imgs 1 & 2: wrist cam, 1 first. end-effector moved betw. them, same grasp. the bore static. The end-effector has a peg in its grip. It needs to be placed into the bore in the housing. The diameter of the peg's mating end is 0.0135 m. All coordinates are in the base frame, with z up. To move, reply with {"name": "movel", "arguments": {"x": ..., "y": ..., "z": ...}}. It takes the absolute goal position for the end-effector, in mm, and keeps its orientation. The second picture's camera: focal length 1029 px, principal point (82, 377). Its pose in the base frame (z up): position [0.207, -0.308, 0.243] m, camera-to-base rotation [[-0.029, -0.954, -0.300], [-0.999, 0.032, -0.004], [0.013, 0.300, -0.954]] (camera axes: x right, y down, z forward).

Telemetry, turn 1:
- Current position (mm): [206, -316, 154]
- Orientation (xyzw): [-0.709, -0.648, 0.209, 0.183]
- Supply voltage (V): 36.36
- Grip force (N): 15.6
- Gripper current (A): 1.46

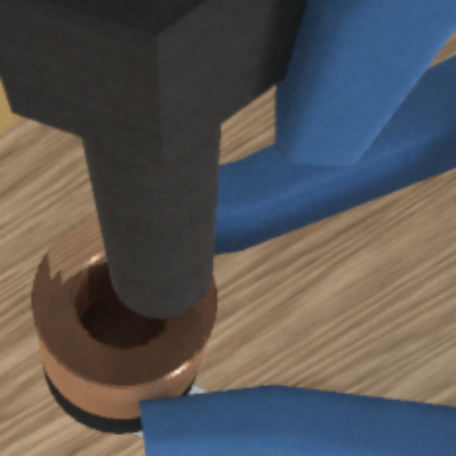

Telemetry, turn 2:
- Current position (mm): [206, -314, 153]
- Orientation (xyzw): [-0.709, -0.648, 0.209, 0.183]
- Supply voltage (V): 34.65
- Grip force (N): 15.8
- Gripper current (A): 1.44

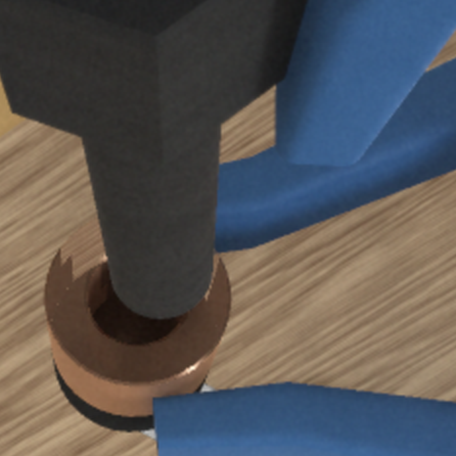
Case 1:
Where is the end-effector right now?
[206, -314, 153]
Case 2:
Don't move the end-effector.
{"name": "movel", "arguments": {"x": 206, "y": -314, "z": 153}}
